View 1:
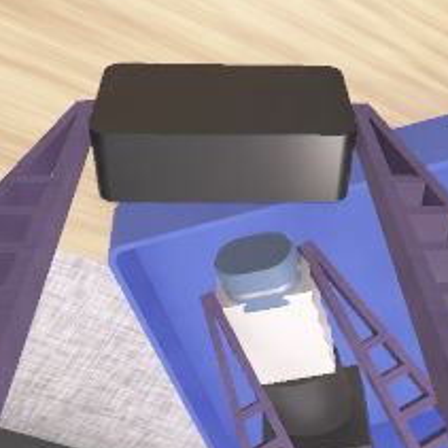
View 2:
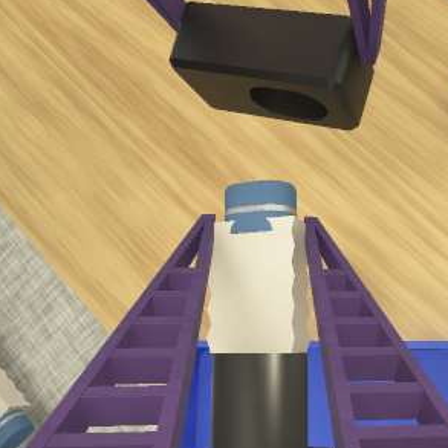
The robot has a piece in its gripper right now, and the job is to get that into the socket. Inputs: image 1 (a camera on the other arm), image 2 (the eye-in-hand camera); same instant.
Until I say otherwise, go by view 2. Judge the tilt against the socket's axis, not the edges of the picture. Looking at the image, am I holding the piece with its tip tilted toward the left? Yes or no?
Yes
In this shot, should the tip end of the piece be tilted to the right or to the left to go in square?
It should be tilted to the right.
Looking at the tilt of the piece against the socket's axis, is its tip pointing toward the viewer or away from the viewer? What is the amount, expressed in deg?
7.0° away
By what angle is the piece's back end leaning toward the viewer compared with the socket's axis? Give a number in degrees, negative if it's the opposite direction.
7.0
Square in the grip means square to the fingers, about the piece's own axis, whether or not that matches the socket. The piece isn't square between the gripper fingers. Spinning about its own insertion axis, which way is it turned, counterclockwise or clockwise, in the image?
counterclockwise
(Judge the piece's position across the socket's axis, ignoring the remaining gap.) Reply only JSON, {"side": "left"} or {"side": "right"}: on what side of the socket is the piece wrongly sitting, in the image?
{"side": "left"}
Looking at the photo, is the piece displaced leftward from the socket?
Yes
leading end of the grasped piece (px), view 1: (252, 253)
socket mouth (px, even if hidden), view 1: (256, 167)
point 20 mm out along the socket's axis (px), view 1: (254, 241)
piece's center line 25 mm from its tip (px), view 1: (279, 324)
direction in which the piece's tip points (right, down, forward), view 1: [-0.24, -0.74, -0.63]
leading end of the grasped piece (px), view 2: (260, 189)
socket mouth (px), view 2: (288, 104)
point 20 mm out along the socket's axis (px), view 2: (265, 180)
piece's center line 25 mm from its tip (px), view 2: (260, 290)
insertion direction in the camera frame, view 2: [0.27, -0.96, 0.05]
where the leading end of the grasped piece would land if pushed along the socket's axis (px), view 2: (285, 102)
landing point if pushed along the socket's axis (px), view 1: (255, 169)
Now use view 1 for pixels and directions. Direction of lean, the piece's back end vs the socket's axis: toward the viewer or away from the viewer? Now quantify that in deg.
1.5° away
